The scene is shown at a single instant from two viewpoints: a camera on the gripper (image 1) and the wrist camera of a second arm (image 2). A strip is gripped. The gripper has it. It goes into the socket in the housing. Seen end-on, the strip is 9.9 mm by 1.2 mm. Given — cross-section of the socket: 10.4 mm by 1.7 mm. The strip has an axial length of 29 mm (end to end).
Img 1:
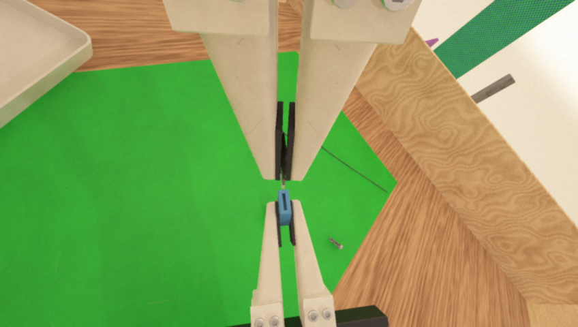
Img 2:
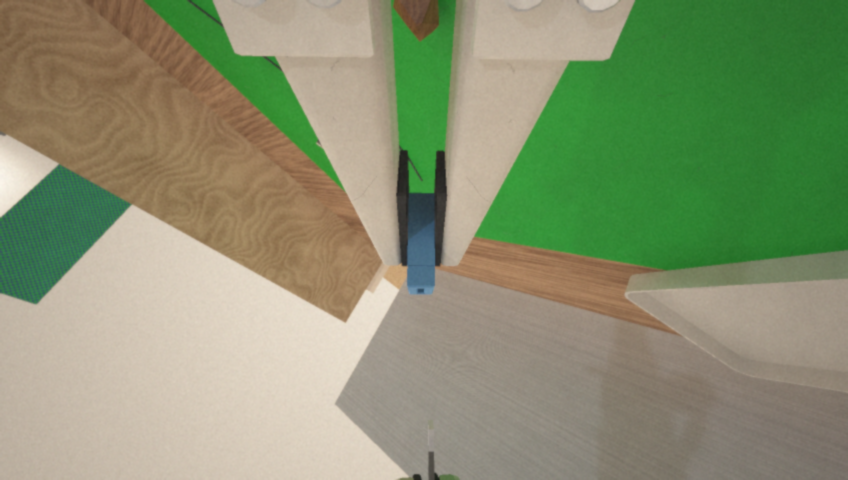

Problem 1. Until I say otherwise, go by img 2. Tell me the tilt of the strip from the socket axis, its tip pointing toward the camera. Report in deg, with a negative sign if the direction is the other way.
-3

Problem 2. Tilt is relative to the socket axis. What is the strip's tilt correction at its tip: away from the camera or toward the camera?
The tip needs 3° toward the camera.
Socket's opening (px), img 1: [284, 201]
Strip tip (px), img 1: [282, 178]
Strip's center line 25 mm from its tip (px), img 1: [284, 150]
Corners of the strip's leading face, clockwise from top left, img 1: [279, 169], [282, 169], [284, 188], [281, 188]
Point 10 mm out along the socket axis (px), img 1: [285, 194]
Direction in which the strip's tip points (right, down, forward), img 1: [-0.06, 0.48, 0.87]
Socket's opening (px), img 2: [420, 291]
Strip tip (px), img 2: [430, 424]
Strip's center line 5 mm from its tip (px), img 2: [430, 449]
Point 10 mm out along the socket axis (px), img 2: [420, 332]
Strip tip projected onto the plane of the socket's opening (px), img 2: [430, 291]
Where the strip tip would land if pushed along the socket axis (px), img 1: [280, 202]

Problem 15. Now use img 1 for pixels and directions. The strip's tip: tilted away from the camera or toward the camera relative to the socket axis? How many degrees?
Away, 3°
